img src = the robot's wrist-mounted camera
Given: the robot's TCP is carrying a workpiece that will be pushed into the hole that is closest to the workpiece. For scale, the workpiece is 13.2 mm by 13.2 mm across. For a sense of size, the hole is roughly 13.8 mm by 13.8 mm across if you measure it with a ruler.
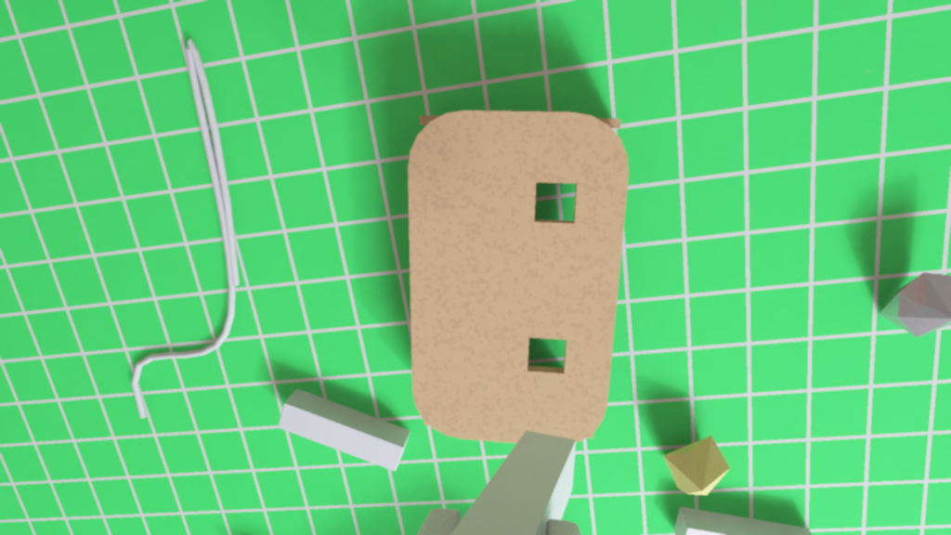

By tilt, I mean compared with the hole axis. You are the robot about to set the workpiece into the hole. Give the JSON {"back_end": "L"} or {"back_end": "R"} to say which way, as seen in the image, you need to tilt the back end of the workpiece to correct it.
{"back_end": "R"}

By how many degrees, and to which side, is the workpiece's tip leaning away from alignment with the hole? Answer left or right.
11.7 degrees, right

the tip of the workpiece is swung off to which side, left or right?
right

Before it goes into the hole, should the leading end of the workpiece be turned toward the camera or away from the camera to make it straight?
toward
